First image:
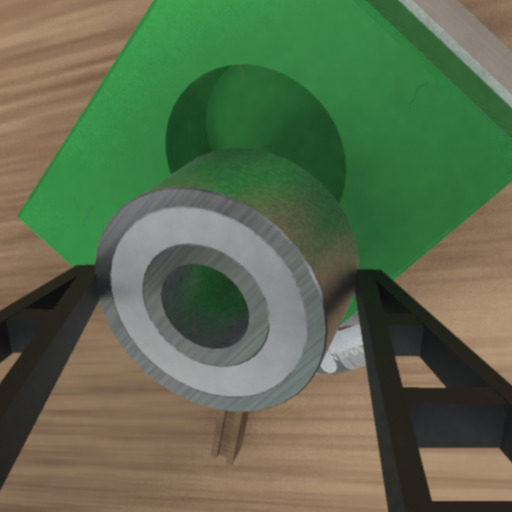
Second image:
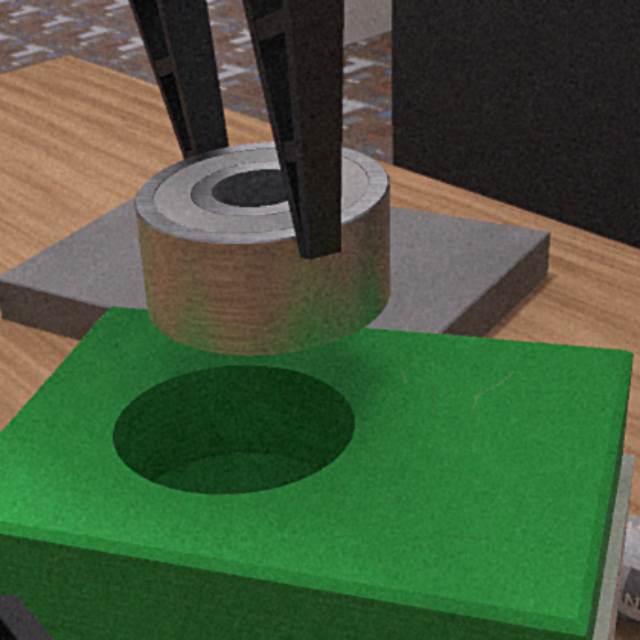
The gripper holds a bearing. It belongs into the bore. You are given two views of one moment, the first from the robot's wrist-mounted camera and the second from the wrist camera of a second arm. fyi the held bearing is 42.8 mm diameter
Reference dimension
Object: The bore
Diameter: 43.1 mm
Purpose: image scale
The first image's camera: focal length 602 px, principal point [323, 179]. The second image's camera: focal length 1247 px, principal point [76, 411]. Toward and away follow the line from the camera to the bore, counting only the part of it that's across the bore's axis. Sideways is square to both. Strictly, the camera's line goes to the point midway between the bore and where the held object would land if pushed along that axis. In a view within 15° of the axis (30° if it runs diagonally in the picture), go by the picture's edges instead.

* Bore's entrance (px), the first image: [252, 161]
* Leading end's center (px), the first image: [253, 251]
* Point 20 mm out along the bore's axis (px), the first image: [211, 195]
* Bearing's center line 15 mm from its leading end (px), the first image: [218, 290]
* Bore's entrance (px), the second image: [232, 424]
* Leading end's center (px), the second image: [266, 294]
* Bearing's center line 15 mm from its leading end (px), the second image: [261, 216]
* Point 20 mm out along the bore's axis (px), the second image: [224, 325]
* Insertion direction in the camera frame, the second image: [0.13, 0.85, 0.51]
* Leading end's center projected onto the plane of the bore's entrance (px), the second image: [272, 389]
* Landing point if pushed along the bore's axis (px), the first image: [287, 211]

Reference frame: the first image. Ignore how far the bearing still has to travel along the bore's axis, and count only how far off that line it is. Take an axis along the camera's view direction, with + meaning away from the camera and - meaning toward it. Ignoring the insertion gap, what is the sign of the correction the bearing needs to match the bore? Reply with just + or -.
-

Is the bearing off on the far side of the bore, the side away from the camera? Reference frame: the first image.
Yes

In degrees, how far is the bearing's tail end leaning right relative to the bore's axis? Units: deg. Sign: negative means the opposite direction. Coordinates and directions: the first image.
-1

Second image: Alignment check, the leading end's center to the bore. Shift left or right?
Left

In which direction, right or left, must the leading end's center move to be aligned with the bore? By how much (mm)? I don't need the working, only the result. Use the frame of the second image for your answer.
8 mm left
